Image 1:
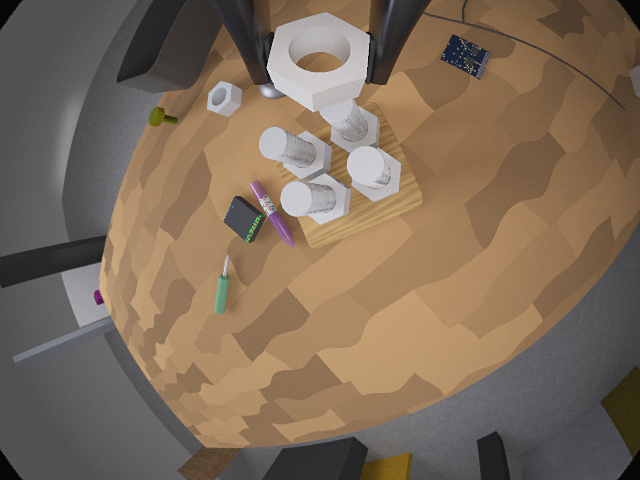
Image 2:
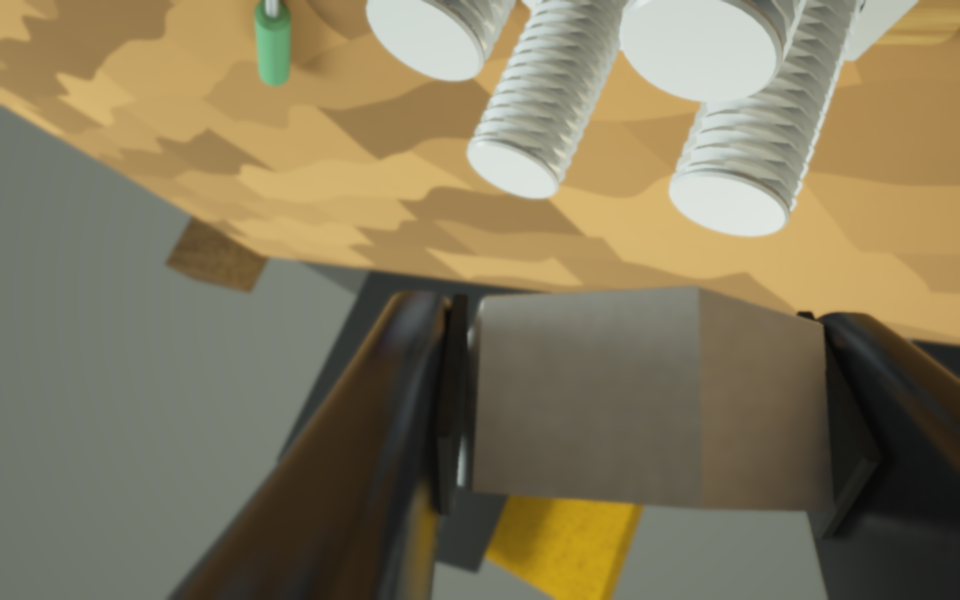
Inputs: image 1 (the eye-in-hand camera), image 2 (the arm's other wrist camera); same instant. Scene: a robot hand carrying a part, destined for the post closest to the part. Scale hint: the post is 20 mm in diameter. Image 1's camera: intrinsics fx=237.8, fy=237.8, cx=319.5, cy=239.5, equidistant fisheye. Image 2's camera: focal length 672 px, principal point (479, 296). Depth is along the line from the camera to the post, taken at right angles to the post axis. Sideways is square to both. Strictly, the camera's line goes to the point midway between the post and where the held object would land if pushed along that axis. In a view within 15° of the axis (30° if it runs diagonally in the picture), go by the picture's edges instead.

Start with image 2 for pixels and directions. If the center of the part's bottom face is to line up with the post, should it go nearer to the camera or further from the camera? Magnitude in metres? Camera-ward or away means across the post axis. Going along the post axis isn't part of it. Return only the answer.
0.0002 m further
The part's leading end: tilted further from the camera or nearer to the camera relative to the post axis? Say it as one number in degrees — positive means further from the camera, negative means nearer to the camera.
-3
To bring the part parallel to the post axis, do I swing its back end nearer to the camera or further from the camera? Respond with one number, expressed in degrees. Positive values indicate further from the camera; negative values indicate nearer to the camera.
-3
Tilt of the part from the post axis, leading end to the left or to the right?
left
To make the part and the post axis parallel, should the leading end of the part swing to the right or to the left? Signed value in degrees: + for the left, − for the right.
-20
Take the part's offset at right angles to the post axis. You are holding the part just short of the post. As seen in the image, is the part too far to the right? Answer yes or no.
Yes
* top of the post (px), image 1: (335, 104)
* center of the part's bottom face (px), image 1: (319, 71)
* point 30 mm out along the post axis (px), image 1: (315, 79)
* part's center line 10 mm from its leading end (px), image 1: (319, 58)
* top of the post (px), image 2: (695, 53)
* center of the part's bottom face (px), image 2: (625, 328)
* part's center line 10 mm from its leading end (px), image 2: (625, 424)
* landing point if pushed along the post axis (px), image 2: (727, 61)
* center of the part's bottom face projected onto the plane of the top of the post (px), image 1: (342, 103)
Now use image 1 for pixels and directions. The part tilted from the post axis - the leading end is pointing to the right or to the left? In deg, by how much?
16° left
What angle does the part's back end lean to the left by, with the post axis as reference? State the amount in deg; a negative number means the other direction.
-16
